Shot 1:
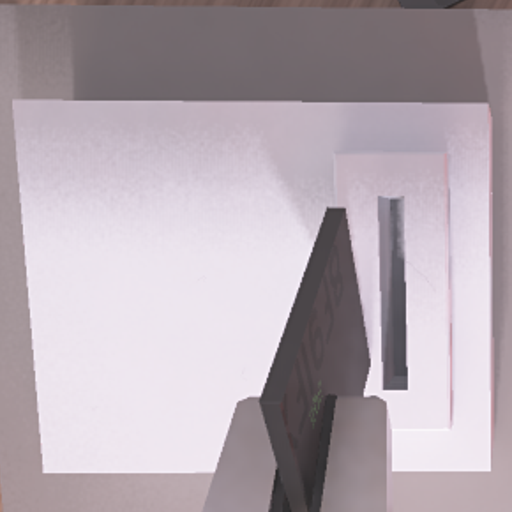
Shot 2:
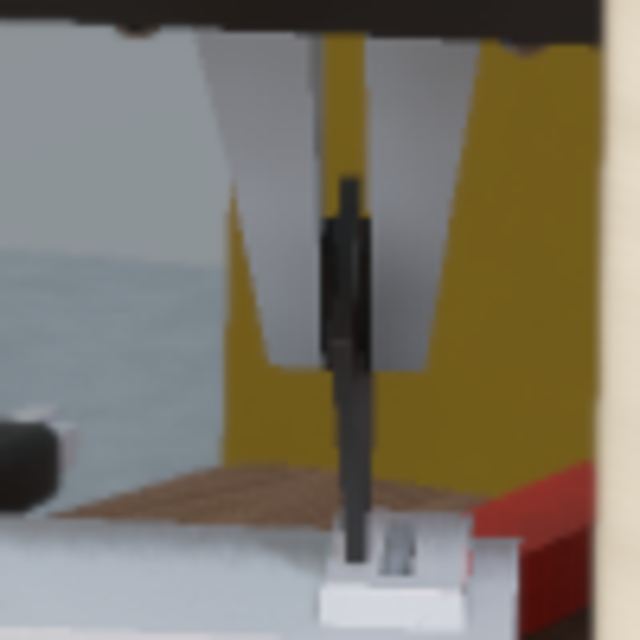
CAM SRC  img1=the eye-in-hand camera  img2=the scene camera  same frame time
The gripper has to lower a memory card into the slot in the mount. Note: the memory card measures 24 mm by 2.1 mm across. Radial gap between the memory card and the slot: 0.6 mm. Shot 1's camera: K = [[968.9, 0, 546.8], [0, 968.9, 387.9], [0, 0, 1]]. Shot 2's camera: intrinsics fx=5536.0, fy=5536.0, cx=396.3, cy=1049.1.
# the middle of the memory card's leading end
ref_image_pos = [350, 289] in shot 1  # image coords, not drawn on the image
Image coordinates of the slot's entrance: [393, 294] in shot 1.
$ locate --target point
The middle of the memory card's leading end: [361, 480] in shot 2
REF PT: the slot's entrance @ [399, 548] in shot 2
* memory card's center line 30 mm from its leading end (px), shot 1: [297, 474]
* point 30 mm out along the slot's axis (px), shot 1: [355, 315]
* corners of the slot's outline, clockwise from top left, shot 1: [377, 195], [403, 195], [407, 390], [382, 390]
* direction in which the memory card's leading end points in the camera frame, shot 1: [0.03, -0.69, 0.72]
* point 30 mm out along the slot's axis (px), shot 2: [410, 263]
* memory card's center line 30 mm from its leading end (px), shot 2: [346, 272]
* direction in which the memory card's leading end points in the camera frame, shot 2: [0.05, 0.61, 0.79]
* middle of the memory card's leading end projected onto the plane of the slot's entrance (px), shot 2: [359, 544]
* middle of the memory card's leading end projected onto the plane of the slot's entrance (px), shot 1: [359, 286]

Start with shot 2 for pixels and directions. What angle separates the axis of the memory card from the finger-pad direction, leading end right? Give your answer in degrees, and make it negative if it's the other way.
+3

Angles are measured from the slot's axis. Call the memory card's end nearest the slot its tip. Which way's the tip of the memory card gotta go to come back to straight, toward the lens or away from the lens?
Toward

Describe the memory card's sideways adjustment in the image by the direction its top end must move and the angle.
Right, 4°

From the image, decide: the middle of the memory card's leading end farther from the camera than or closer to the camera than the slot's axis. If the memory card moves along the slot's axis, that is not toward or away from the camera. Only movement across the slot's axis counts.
farther

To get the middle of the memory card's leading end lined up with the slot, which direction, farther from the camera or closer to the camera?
closer
